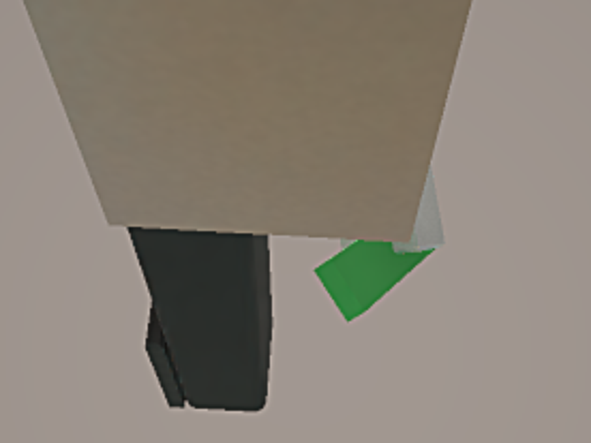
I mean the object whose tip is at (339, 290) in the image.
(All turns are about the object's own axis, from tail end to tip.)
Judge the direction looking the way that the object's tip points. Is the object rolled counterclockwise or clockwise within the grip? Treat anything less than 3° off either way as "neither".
Clockwise
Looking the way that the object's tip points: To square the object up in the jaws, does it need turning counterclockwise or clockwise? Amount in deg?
17° counterclockwise
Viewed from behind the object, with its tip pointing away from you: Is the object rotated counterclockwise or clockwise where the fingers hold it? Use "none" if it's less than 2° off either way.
Clockwise
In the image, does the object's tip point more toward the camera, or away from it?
Toward
